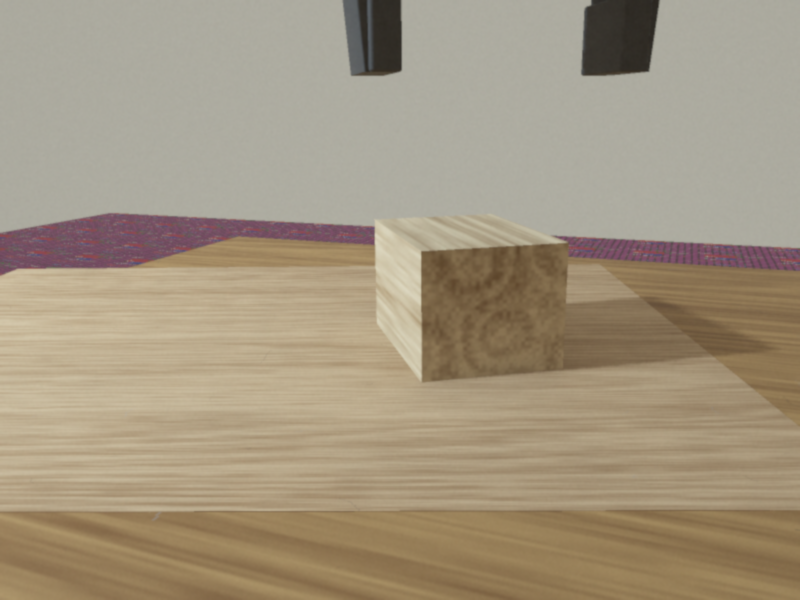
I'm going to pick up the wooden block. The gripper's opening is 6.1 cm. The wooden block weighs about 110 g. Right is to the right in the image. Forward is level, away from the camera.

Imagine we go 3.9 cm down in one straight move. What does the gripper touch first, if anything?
Nothing
